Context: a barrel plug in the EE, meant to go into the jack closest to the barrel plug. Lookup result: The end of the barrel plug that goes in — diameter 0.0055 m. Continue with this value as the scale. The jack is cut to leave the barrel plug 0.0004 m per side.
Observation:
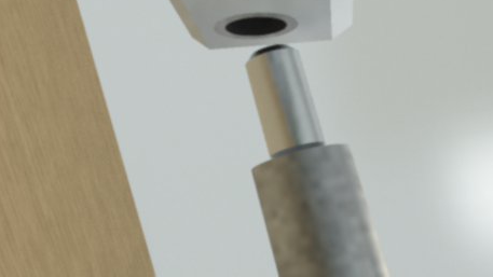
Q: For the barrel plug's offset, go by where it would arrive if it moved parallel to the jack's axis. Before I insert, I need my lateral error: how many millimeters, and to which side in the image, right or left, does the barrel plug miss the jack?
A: 1.2 mm, right
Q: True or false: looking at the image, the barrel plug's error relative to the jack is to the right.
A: True
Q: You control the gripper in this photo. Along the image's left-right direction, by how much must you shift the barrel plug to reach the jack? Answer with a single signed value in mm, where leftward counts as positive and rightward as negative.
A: +1.2 mm
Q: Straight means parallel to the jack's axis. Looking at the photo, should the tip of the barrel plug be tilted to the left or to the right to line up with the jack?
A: To the right.
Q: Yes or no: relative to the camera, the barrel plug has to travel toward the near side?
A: Yes
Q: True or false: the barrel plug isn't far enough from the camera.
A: False
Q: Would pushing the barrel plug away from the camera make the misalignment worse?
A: Yes
